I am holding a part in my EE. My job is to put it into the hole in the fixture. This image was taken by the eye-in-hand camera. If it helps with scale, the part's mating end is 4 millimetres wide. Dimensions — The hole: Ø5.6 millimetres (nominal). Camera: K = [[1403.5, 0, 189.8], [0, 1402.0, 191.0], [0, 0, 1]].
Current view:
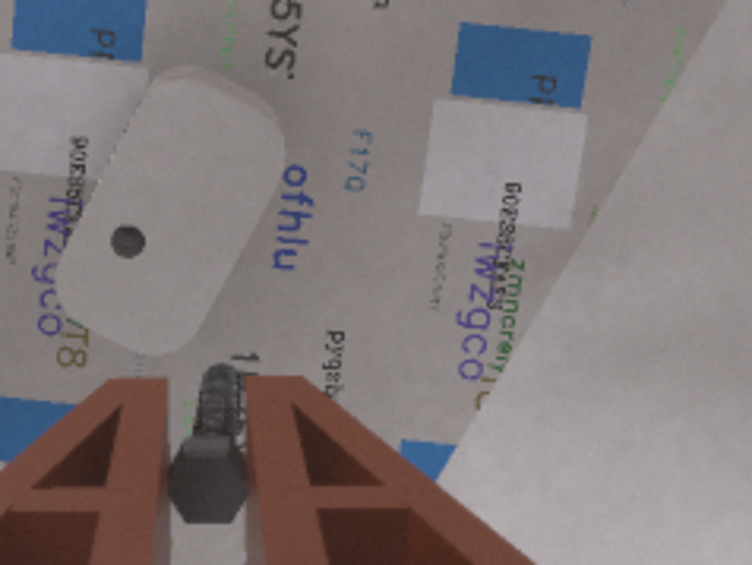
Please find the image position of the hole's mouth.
(127, 241)

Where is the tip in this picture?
(222, 381)

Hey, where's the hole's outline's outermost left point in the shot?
(110, 241)

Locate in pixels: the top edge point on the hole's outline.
(127, 224)

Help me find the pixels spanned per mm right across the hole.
6.2

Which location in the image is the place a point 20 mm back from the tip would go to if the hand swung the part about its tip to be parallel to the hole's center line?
(220, 465)

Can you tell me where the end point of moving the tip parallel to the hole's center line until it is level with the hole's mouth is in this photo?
(226, 187)

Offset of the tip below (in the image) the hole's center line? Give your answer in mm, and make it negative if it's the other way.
-9

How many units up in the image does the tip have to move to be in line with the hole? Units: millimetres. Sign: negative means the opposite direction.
-9

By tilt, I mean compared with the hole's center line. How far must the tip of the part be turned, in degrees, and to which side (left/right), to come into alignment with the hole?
2 degrees, left

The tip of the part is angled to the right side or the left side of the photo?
It is angled to the right side.
